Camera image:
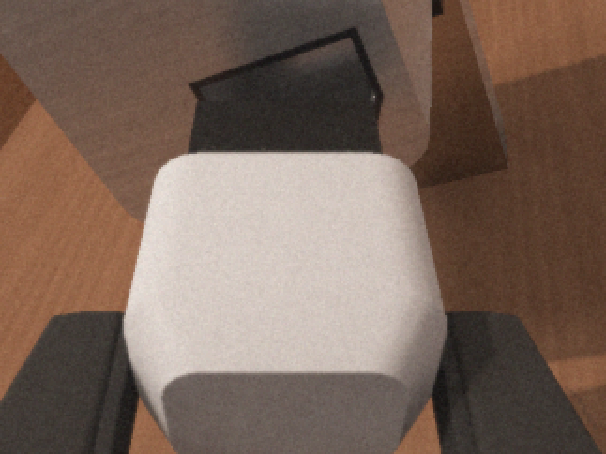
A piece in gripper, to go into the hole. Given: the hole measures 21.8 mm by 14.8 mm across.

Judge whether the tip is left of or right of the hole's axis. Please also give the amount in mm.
0.0 mm

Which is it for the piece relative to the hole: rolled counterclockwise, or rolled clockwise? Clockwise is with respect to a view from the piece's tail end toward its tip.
clockwise

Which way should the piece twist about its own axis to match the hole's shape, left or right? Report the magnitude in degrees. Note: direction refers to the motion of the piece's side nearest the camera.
left, 25 degrees

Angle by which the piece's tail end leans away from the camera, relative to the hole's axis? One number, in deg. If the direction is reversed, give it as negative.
-5
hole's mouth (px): (294, 109)
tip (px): (285, 148)
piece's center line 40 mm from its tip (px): (285, 419)
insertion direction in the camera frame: [0.15, -0.72, 0.67]
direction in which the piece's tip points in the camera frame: [0.00, -0.69, 0.72]
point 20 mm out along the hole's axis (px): (270, 210)
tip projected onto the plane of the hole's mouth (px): (294, 109)
